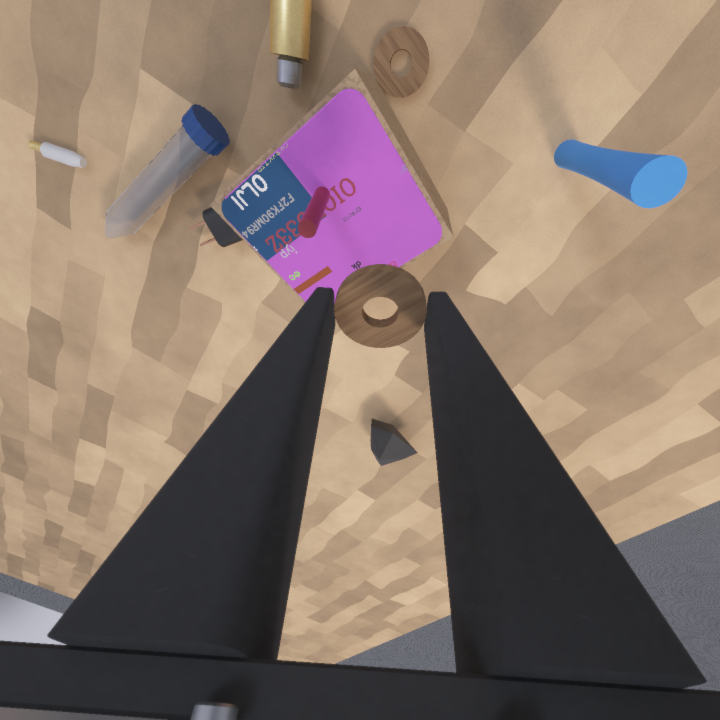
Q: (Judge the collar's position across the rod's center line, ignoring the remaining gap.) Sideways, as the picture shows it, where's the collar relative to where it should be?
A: Too far right

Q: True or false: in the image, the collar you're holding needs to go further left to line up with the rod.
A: True

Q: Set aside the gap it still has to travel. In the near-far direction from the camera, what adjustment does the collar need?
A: Move it nearer the camera.
